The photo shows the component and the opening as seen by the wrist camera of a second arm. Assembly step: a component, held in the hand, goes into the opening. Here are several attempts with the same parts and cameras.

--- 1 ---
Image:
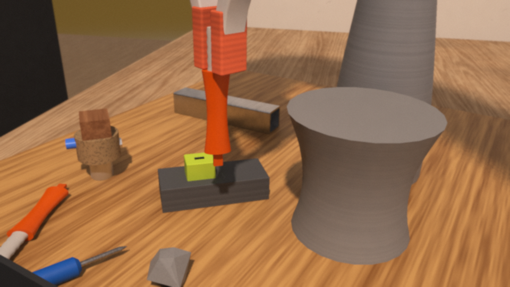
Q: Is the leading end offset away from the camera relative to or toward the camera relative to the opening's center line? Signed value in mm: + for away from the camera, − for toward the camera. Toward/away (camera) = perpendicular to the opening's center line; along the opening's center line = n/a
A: -32
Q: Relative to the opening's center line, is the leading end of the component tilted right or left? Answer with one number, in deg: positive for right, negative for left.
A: 0.0
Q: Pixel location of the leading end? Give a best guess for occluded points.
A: (217, 165)
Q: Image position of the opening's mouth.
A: (199, 158)
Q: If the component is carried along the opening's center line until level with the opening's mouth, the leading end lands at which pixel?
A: (218, 184)

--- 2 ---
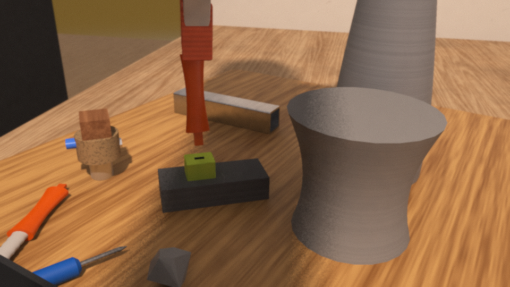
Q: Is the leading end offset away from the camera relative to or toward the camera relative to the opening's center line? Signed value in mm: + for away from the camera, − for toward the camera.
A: -8
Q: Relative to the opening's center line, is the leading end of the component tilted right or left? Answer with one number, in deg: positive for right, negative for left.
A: 1.9
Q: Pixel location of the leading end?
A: (198, 145)
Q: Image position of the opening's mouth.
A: (199, 158)
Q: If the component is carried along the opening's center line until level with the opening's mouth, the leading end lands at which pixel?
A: (199, 164)

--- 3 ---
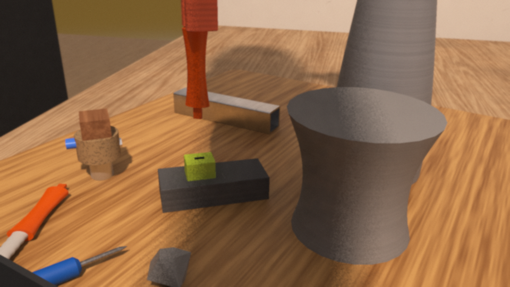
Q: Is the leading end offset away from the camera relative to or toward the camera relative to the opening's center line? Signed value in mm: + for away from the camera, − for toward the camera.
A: 0
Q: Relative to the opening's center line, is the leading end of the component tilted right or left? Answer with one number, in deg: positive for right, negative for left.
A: -0.2
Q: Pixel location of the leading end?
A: (197, 118)
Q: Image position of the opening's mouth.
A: (199, 158)
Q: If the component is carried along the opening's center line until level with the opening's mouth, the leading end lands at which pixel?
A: (199, 158)

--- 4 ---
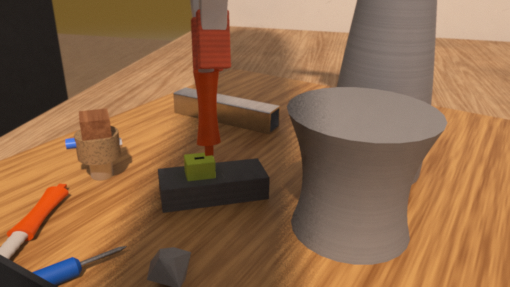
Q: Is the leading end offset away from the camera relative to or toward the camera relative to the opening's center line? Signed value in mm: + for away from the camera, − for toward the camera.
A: -6
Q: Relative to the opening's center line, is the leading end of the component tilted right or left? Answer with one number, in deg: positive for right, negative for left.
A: 0.5
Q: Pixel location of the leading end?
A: (209, 155)
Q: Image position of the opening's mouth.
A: (199, 158)
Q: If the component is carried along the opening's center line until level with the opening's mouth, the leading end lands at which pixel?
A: (209, 162)

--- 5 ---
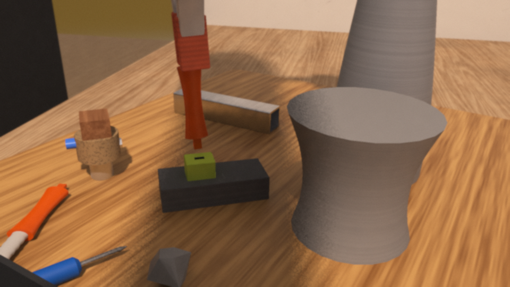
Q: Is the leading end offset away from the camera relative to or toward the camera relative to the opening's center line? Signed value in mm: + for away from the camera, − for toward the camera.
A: 6
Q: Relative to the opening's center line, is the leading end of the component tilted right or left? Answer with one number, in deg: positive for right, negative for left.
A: 3.4
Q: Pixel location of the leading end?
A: (197, 148)
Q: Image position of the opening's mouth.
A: (199, 158)
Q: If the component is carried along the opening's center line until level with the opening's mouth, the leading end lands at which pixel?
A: (198, 153)

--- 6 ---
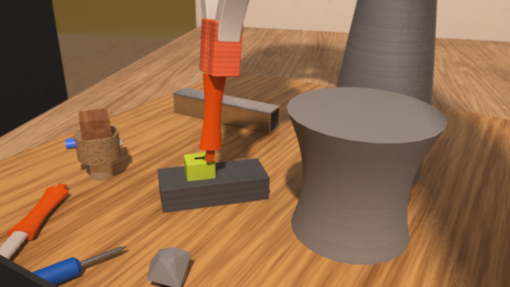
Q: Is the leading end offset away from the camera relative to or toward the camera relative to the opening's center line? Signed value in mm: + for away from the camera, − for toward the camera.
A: -8
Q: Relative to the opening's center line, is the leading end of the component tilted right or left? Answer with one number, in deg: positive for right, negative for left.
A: -4.6
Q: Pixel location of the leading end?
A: (209, 161)
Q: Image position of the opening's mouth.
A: (199, 158)
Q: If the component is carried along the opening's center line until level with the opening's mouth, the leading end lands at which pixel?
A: (209, 163)

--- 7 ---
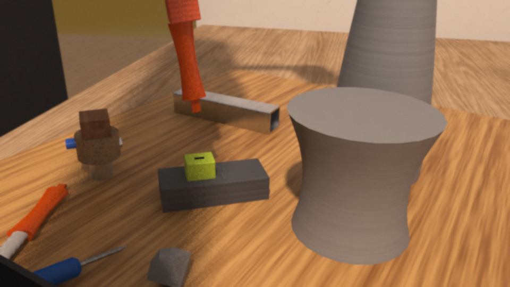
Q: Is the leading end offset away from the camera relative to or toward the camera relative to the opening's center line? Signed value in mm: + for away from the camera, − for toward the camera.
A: 6
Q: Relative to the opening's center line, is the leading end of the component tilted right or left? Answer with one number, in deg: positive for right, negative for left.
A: 7.9
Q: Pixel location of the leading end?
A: (196, 111)
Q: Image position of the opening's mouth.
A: (199, 158)
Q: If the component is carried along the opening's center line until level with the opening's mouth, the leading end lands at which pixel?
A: (198, 153)

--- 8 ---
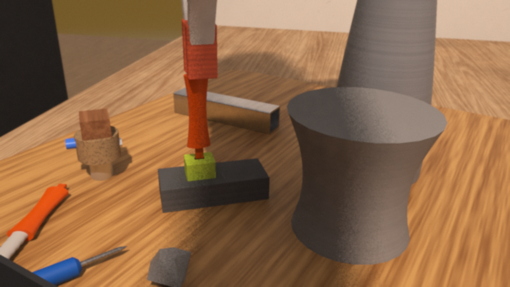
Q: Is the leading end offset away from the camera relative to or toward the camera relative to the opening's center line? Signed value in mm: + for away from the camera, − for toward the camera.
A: 0
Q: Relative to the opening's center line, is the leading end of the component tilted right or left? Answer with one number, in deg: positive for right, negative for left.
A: 0.0
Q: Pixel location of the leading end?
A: (199, 157)
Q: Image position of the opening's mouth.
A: (199, 158)
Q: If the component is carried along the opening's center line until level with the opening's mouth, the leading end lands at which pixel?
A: (199, 158)
